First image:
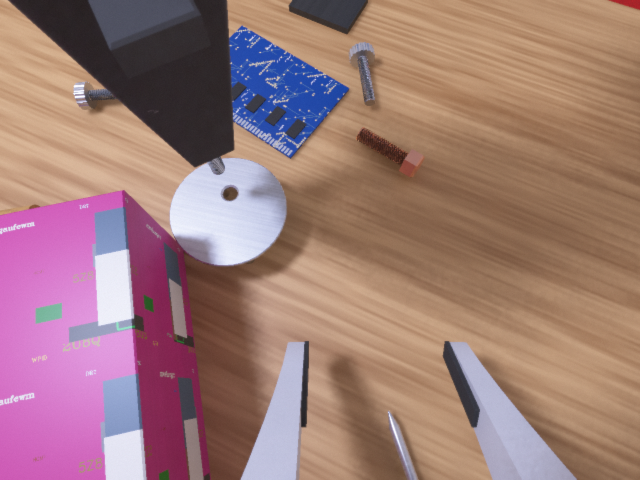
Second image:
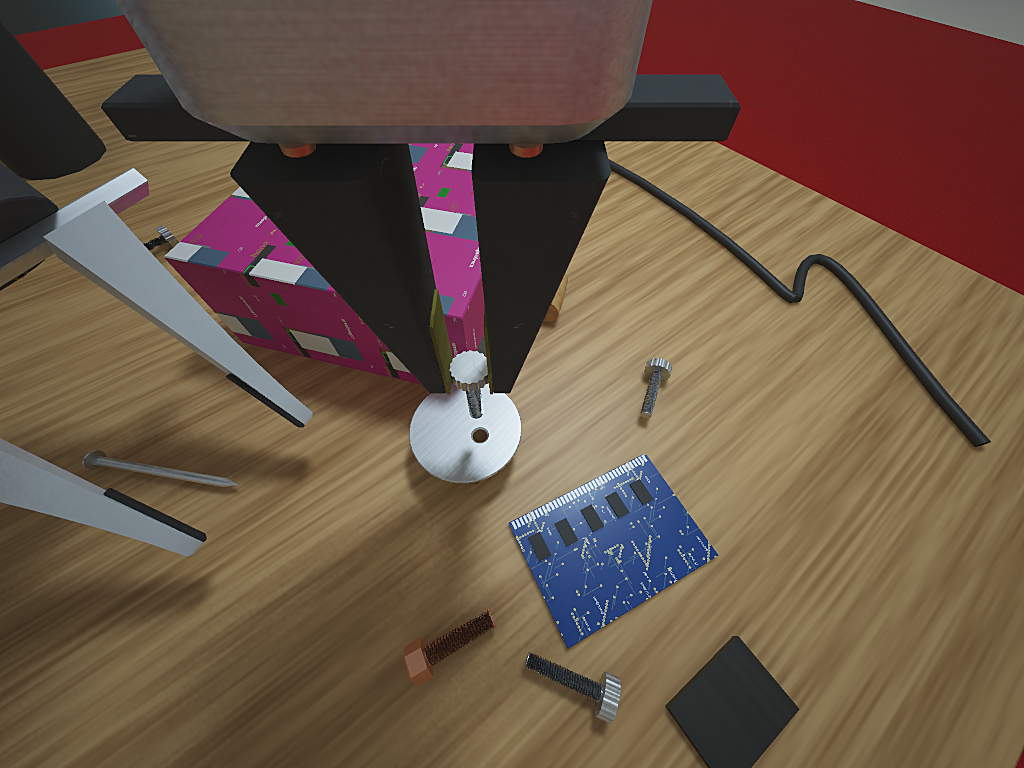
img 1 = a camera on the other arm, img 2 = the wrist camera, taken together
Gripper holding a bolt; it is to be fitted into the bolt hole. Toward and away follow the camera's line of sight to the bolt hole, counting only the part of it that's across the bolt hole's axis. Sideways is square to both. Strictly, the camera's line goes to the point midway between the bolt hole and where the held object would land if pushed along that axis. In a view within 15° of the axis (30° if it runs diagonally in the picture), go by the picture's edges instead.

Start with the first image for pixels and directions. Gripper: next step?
It's lined up and straight, so push it straight in.
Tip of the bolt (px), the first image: (218, 169)
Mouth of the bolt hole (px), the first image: (229, 193)
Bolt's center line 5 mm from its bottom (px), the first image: (215, 163)
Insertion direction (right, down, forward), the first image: [0.02, 0.33, 0.94]
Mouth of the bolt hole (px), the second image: (479, 435)
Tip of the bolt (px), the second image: (476, 413)
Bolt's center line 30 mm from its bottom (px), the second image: (470, 373)
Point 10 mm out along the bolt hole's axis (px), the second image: (478, 425)
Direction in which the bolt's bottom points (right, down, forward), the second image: [-0.01, 0.54, 0.84]
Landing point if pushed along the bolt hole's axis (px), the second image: (480, 435)
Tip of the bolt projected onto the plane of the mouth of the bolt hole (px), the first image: (230, 192)
